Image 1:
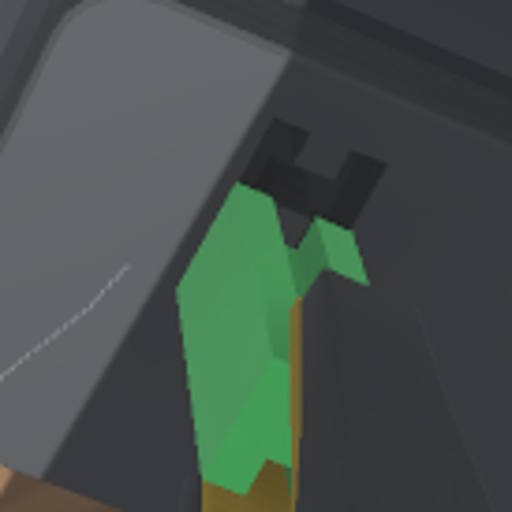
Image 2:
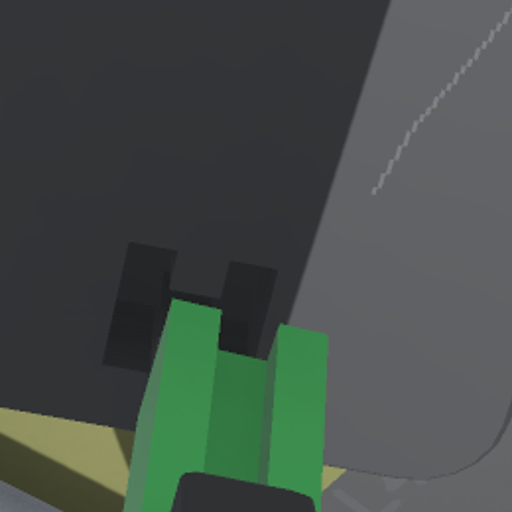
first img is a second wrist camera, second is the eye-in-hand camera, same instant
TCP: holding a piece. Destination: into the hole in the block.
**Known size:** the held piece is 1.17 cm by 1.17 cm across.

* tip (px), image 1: [264, 260]
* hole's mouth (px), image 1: [302, 191]
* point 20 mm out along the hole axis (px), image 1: [314, 302]
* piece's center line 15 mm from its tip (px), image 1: [281, 340]
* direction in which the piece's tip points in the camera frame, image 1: [-0.09, -0.40, 0.91]
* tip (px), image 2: [231, 376]
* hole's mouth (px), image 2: [188, 317]
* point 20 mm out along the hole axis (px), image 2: [178, 478]
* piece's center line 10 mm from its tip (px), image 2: [222, 469]
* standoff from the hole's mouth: 10.7 mm
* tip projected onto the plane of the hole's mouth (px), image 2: [234, 295]
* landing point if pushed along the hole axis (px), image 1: [260, 203]
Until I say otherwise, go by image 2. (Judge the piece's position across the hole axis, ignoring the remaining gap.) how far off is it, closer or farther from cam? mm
closer, 2.3 mm
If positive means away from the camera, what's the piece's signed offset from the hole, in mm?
-2.3 mm
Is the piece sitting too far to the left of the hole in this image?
No
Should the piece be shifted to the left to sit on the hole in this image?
Yes
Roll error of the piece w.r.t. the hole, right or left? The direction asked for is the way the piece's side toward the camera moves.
right
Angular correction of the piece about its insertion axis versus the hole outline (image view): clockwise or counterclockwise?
counterclockwise
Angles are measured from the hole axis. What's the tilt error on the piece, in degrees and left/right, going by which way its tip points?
3° right
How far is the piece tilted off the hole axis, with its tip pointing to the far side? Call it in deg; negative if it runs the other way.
-4
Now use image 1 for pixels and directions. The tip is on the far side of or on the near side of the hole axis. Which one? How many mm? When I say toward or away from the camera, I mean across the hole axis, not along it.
0.9 mm to the far side
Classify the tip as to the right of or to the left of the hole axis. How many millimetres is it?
4.1 mm left
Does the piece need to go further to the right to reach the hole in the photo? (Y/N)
Y
